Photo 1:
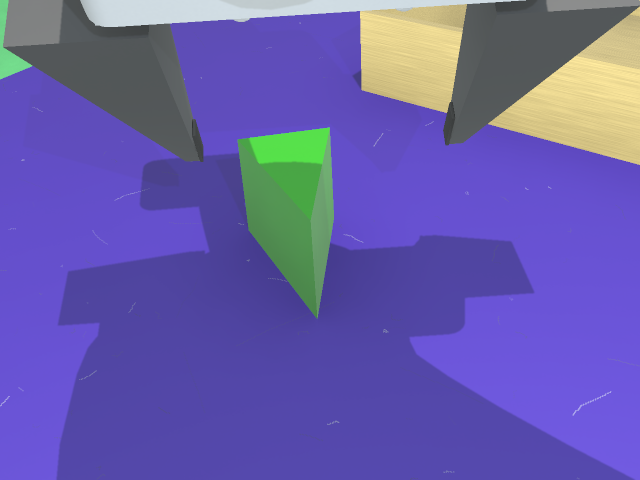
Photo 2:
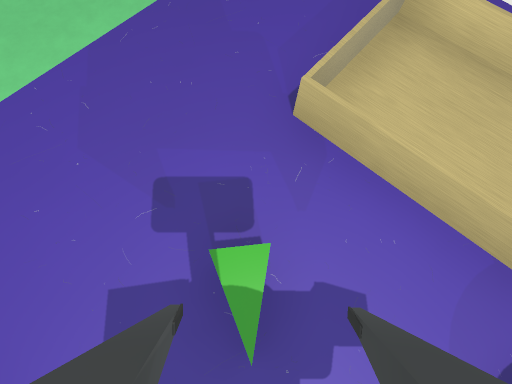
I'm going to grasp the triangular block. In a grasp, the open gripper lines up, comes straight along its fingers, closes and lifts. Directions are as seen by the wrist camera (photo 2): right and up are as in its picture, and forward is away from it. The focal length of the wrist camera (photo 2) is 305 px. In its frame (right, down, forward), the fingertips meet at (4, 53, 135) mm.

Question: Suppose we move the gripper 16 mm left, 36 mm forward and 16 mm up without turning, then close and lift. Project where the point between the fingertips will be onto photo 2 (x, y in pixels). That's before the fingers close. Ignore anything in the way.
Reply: (235, 256)

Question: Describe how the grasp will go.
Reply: It's held firmly, and lifts cleanly.

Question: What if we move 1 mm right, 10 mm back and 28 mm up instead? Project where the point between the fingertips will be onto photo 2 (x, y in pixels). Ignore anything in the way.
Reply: (269, 251)

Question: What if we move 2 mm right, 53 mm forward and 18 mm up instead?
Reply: (265, 248)
